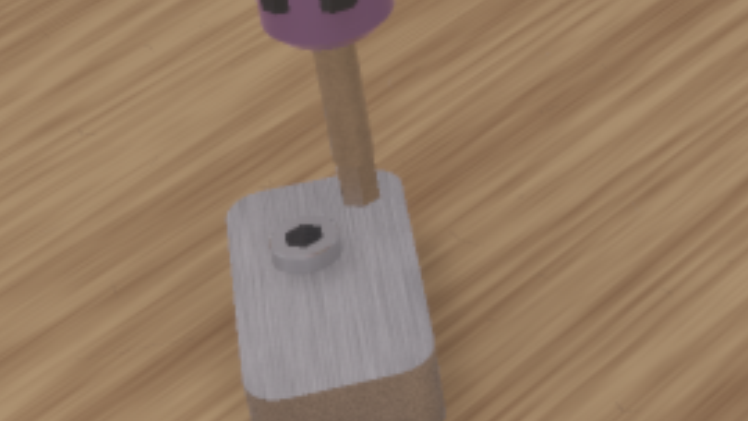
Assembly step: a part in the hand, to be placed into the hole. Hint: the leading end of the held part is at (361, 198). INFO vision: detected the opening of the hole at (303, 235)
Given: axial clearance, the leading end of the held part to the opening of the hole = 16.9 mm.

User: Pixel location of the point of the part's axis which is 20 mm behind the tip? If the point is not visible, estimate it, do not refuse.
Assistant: (346, 113)
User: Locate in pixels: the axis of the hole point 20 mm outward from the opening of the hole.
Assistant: (288, 156)
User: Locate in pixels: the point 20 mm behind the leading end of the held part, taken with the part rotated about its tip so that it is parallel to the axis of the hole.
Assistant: (346, 115)
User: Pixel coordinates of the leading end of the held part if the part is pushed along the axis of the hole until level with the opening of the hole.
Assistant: (373, 265)
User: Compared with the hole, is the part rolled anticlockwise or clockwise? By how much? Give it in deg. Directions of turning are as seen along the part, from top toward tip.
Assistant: Can't tell exactly from this view: probably between 20.0° clockwise and 8.0° anticlockwise. A closer look or another angle would help.
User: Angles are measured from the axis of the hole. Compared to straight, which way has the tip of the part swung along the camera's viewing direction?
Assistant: Toward the camera
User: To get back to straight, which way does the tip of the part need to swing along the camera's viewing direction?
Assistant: Away from the camera
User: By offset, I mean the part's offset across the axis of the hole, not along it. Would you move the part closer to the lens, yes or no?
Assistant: No
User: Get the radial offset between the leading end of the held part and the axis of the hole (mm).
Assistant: 19.4
